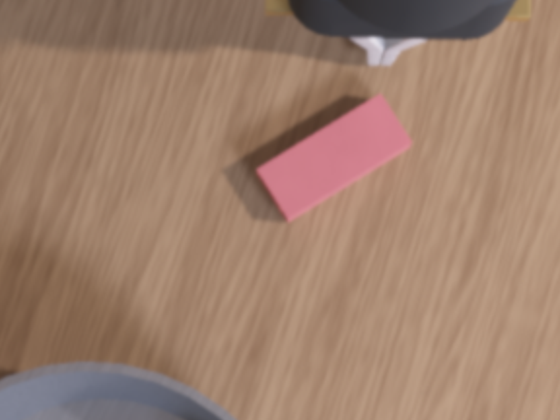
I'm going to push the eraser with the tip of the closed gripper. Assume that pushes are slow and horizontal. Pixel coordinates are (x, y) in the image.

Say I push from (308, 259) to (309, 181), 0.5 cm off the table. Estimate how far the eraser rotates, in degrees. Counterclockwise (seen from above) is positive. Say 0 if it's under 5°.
-31
